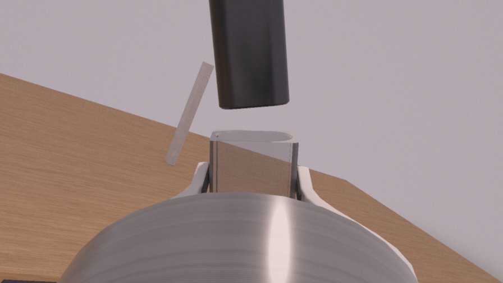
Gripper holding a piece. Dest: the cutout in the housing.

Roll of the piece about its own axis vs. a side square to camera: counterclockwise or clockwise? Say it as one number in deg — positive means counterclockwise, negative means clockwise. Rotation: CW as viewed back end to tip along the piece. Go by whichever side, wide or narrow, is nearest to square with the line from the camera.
+0.7
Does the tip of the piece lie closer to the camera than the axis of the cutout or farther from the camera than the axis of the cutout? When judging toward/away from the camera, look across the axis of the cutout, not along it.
Farther
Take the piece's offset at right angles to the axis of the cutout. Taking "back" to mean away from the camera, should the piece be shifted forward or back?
forward
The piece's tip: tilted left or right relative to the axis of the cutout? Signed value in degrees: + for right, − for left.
+6.3
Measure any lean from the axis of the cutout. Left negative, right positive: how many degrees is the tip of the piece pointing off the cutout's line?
6.3°
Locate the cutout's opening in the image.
(253, 135)
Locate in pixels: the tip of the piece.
(254, 105)
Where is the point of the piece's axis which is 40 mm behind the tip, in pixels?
(246, 0)
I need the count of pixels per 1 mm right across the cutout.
2.6
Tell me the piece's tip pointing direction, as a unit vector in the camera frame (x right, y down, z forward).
[0.08, 0.98, 0.20]
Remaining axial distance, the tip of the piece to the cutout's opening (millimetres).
10.5 mm
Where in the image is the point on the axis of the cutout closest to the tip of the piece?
(254, 108)
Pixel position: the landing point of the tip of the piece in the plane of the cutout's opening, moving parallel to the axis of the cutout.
(253, 131)
